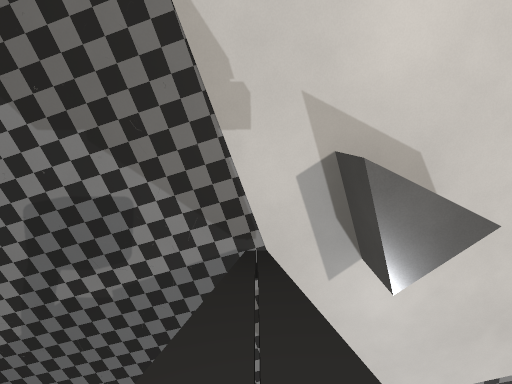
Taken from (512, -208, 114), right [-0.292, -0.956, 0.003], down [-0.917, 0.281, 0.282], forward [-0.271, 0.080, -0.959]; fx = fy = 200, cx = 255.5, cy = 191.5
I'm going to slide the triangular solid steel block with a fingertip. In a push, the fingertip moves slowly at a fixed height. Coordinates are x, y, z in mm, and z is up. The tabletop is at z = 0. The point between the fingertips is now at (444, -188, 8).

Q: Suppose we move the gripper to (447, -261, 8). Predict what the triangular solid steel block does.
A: It slides along with almost no turn.

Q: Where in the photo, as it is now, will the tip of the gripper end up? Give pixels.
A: (376, 216)

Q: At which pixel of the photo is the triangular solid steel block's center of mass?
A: (397, 217)
